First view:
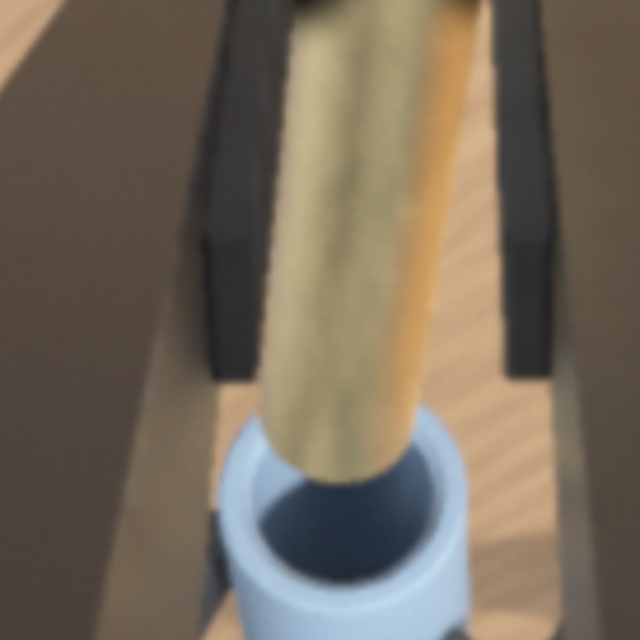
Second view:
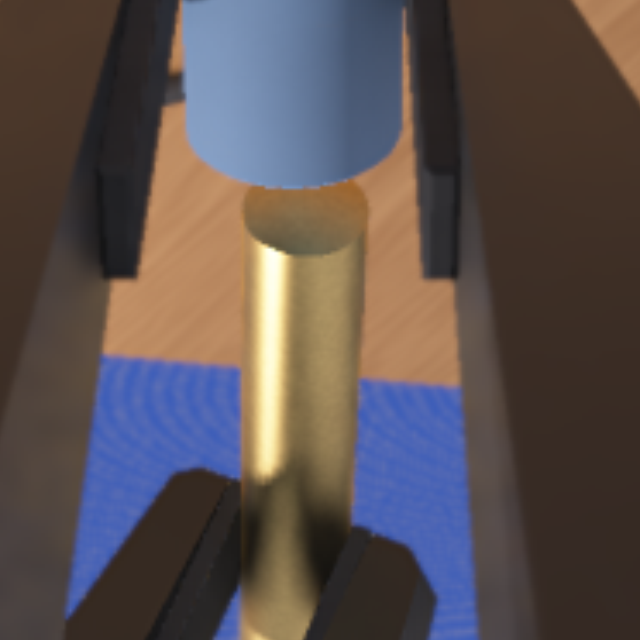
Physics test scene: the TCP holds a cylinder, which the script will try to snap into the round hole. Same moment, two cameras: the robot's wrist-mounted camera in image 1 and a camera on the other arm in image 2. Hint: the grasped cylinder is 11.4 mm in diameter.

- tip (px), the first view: [336, 412]
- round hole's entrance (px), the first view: [342, 490]
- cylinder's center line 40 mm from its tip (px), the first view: [379, 59]
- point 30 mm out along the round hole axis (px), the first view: [323, 309]
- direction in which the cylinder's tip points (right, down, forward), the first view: [-0.08, 0.72, 0.70]
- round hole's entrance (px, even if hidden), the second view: [294, 128]
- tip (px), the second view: [305, 209]
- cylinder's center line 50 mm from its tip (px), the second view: [295, 557]
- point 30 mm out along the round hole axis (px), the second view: [297, 404]
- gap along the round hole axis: 10 mm
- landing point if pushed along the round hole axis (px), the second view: [304, 117]
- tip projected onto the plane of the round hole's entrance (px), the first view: [342, 465]
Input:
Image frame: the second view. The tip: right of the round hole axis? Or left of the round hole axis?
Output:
right
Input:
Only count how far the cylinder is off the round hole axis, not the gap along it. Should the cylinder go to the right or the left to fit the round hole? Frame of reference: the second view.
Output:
It should go to the left.
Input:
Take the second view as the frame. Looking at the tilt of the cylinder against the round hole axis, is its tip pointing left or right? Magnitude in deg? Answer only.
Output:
right, 1°
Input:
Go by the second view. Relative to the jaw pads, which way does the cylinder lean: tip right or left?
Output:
right
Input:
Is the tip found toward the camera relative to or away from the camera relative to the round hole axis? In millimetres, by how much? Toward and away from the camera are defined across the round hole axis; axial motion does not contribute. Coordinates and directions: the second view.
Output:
away, 2 mm
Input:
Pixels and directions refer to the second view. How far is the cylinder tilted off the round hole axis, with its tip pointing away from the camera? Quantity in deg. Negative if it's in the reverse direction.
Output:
-10
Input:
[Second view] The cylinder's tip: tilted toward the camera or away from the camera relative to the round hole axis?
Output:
toward
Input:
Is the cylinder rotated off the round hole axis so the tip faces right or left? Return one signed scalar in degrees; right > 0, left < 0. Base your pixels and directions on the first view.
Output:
-7
